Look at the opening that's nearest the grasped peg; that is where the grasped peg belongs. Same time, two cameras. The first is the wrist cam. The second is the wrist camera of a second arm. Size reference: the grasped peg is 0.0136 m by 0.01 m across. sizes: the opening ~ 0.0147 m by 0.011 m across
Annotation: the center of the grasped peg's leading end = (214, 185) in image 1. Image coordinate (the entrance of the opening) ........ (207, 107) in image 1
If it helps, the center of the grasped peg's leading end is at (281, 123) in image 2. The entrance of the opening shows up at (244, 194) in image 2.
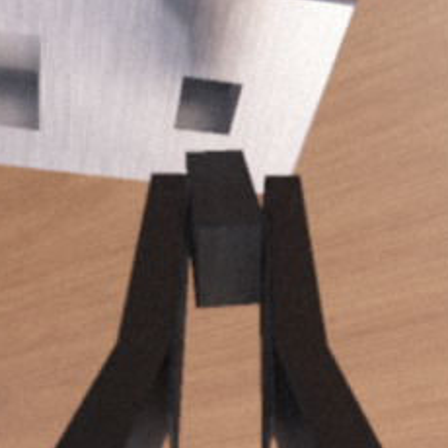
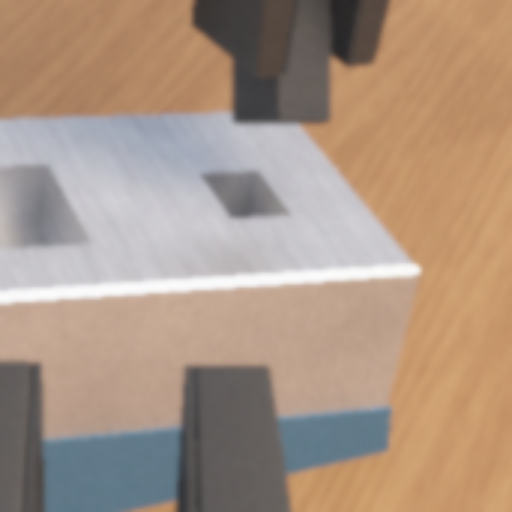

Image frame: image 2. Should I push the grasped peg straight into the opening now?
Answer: No. Tilt the grasped peg's tail end 12 deg to the right and 27 deg nearer to the camera, pivoting on its tip. Turn it 9 deg clockwise, as seen from its tail end. Move the grasped peg 3.6 mm to the left and 2.0 mm further from the camera. Then guide it straight in.

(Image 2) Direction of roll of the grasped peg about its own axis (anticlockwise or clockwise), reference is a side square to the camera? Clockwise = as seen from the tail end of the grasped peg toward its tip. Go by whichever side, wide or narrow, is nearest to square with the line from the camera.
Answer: Anticlockwise
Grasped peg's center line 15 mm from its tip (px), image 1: (222, 224)
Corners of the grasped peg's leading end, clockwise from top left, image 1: (188, 153), (239, 150), (239, 216), (189, 218)
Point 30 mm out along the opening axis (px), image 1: (202, 246)
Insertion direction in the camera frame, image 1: [0.00, -0.69, 0.72]
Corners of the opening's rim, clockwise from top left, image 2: (198, 173), (258, 170), (292, 215), (230, 218)
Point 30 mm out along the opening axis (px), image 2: (276, 31)
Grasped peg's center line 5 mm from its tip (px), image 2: (280, 92)
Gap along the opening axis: 15.1 mm
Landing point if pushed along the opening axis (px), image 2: (264, 204)
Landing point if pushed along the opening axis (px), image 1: (216, 120)
